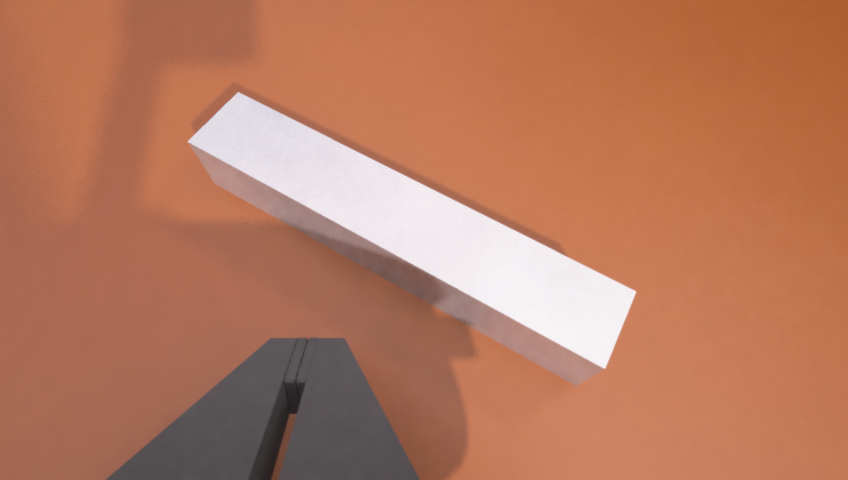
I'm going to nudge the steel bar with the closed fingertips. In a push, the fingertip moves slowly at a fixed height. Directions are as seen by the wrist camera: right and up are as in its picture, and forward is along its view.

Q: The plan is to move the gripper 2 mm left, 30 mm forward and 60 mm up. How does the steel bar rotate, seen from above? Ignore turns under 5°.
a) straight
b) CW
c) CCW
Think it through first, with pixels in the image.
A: The push goes from (310, 353) to (327, 138).
In the image, it goes mostly up.
The center of mass is at (397, 230). Projected to the push's height, it's at (396, 219).
The push's line passes left of the center of mass.
Pushing up, left of the center of mass, turns it clockwise.
Answer: b

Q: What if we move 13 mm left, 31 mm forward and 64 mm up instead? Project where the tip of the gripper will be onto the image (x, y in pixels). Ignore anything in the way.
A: (291, 126)

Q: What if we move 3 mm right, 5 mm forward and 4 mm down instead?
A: (327, 365)
